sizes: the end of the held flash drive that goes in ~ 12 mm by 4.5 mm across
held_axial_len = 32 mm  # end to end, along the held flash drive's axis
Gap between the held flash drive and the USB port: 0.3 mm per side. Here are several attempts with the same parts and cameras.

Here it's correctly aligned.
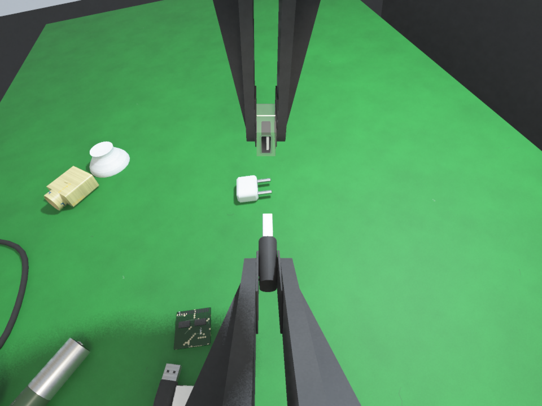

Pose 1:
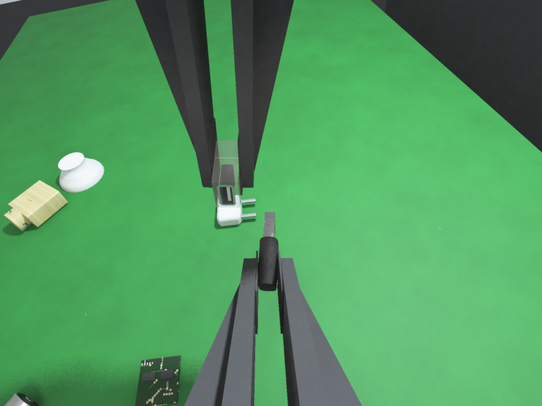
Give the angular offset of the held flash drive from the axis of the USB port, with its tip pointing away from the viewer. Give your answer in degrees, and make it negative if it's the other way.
-7
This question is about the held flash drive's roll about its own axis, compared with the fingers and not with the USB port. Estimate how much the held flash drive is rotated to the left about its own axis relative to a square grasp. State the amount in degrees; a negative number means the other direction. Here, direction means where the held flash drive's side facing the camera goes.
5
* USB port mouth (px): [226, 195]
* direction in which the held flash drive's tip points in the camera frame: [0.05, -0.88, 0.47]
